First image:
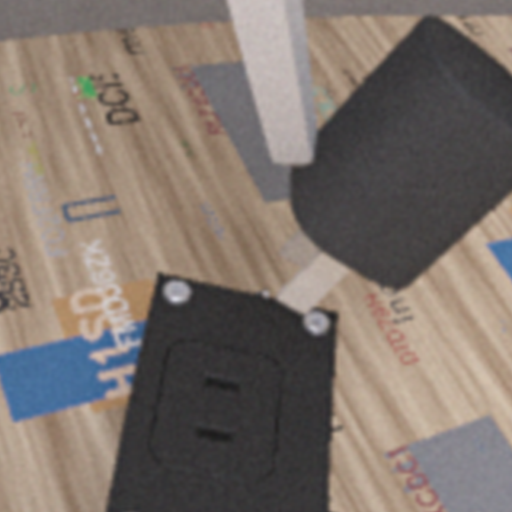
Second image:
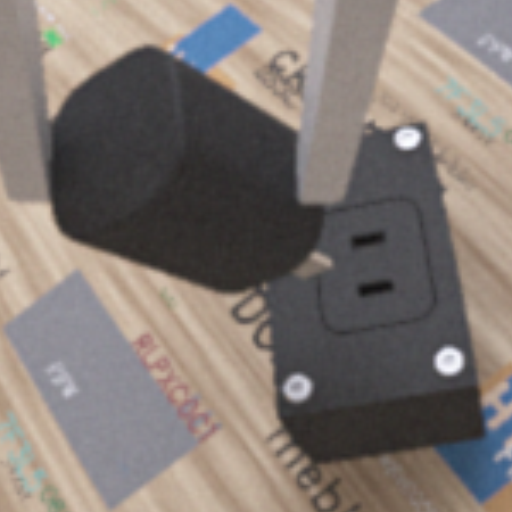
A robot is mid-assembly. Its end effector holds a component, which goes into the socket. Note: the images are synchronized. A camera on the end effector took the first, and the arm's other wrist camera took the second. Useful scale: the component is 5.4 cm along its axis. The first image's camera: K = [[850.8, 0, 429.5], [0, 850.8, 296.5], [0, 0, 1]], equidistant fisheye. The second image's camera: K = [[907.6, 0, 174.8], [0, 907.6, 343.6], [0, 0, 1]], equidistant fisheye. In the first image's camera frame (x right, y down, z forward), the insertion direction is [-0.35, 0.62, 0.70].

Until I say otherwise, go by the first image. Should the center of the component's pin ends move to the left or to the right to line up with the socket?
Left
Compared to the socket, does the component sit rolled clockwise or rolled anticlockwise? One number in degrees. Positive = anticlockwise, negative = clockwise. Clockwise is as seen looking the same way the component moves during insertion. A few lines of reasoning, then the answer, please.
Across its leading end, its midline runs from (277, 274) to (304, 289)
Matched to the socket, that would run from (277, 274) to (304, 289)
So it's rolled about 0°
So: 0
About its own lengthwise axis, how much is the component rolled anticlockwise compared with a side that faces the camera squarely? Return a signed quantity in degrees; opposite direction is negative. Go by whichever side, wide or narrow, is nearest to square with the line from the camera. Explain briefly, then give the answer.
Across its leading end, its midline runs from (277, 274) to (304, 289)
Square to the camera, that would run from (278, 270) to (302, 293)
So it's rolled about 26° anticlockwise
So: 26
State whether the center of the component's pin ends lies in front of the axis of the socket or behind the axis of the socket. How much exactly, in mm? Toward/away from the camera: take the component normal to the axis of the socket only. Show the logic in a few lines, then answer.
The first image: leading end at (290, 282), socket at (218, 408)
The second image: leading end at (313, 239), socket at (371, 263)
Let g be the gap along the axis, d the offset away from the first image's camera, and s the offset to the right in the first image
s ≈ 5.6 mm
In the first image it looks 26.6 mm out along the axis: 0.54 g + 0.84 d - 0.02 s = 26.6
In the second image it looks 8.0 mm out along the axis: 0.51 g - 0.82 d + 0.27 s = 8.0
Solving: g = 31.4 mm, d = 11.6 mm
So: Behind, 11.6 mm
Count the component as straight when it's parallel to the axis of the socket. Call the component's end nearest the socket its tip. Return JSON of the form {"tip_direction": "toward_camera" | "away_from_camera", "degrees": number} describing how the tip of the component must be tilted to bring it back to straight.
{"tip_direction": "away_from_camera", "degrees": 12}
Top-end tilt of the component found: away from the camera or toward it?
The top end is tilted 12° away from the camera.
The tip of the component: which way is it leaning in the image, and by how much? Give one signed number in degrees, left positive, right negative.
20°
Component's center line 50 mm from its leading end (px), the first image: (473, 98)
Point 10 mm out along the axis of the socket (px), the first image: (226, 382)
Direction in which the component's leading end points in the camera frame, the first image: [-0.67, 0.59, 0.46]
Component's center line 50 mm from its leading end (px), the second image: (128, 149)
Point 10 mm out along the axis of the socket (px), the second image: (363, 241)
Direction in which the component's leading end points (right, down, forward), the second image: [0.67, 0.19, 0.72]
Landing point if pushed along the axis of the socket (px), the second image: (345, 311)
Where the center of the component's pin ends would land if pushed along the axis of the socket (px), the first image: (257, 373)
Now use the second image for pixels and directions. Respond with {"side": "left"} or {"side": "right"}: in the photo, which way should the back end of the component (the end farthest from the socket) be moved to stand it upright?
{"side": "right"}
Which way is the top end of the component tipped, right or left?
It's tipped left.
